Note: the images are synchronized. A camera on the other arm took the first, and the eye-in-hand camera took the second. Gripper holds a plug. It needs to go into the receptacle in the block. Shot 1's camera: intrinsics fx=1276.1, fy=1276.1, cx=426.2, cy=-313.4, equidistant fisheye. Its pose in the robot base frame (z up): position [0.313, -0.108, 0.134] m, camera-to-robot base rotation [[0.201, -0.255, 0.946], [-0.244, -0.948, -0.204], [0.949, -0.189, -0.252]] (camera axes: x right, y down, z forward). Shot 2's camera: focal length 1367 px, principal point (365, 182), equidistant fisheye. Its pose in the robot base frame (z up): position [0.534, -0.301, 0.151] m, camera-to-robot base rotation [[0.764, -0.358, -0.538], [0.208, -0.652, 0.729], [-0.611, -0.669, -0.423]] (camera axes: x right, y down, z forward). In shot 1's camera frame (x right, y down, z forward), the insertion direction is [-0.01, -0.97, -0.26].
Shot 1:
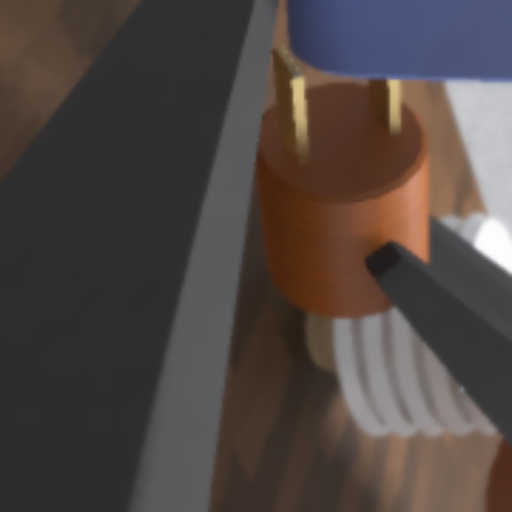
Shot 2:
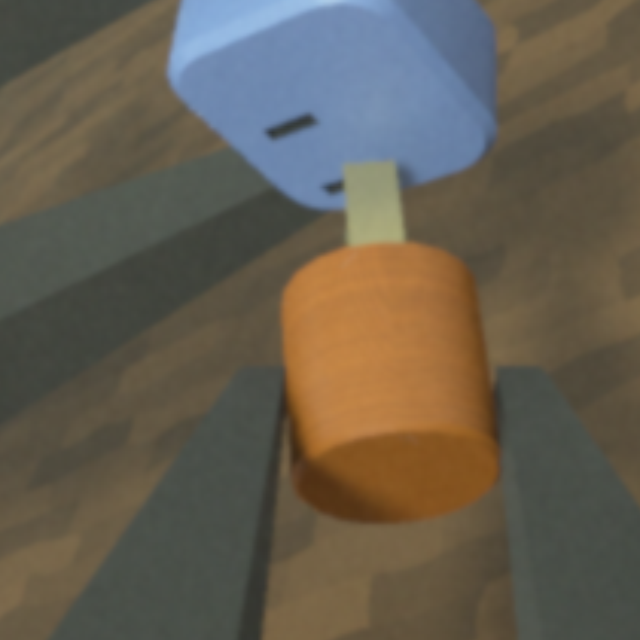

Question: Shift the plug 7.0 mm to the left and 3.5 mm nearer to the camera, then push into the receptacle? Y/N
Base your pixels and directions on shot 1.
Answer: No. That move goes the wrong way. Tilt the plug's tail end 8 deg nearer to the camera, pivoting on its leading end. Twist it 32 deg anticlockwise, as seen from its tail end. Shift the plug 7.0 mm to the right and 3.5 mm nearer to the camera. Then push it straight in.
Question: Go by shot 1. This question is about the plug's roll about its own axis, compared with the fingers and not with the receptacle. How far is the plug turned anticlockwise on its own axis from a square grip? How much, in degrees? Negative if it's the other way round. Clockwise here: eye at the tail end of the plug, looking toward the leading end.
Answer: 0
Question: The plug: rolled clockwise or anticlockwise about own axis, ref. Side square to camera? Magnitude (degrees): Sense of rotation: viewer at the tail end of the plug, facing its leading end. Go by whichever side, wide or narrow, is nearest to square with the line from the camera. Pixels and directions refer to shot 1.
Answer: Clockwise, 22 deg
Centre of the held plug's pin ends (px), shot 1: (335, 45)
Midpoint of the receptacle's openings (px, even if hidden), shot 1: (393, 41)
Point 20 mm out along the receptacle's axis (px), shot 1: (396, 175)
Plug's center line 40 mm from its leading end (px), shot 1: (347, 259)
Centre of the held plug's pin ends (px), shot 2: (369, 197)
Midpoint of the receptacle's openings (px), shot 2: (320, 155)
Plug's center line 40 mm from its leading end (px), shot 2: (398, 480)
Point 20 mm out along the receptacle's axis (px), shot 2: (307, 292)
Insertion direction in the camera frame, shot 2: [0.05, -0.79, 0.61]
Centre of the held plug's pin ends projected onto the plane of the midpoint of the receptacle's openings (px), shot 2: (370, 181)
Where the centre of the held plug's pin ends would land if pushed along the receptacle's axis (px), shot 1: (334, 28)
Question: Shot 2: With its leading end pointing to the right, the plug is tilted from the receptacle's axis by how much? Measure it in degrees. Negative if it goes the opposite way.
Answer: -7
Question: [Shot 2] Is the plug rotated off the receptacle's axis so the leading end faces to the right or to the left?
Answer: Left
